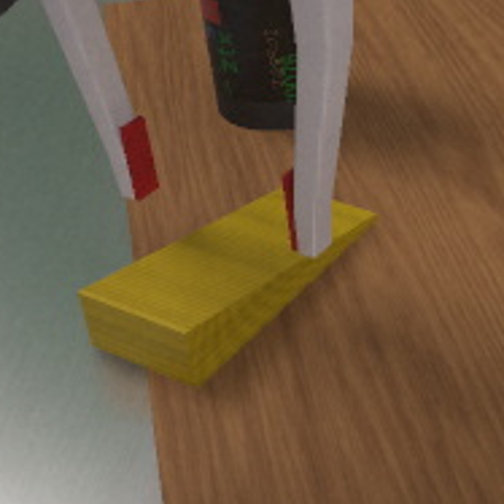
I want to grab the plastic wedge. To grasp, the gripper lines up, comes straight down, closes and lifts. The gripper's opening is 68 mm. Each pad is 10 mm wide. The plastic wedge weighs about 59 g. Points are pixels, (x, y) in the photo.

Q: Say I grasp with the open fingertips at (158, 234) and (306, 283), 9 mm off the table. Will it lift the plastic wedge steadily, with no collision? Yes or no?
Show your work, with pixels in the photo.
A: Way in: clear.
The fingers overlap it by 6 mm from their tips.
Width at the pads: 45 mm
Once gripped, the pads press on it head-on.
Weight: about 59 g
Center of mass: (219, 281), 12 mm horizontally from the middle of where it's gripped
The pads can hold that.
Answer: Yes
